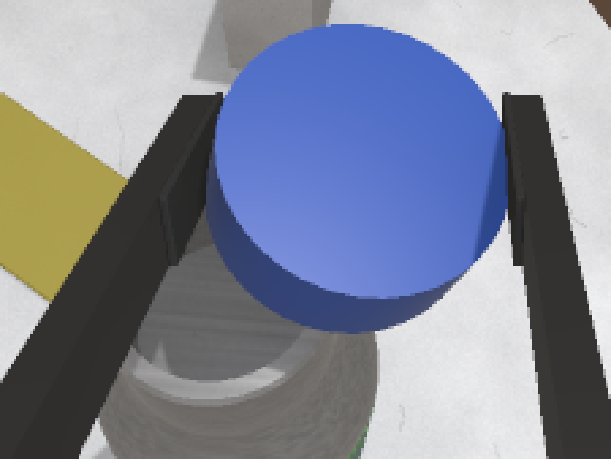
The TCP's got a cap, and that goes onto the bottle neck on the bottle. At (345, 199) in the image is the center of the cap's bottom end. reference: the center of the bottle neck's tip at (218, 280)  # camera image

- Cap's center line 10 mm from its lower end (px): (362, 167)
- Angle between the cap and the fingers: 57.1°
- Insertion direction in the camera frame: [-0.13, 0.49, 0.86]
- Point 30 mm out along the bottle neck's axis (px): (192, 181)
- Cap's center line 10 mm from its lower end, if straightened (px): (348, 165)
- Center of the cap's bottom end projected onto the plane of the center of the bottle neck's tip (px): (344, 212)
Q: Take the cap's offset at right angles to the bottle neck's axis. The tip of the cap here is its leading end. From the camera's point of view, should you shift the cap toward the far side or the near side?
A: The near side
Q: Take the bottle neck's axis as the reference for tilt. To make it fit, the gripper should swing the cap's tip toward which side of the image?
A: Right
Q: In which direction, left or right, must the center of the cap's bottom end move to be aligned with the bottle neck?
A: Left
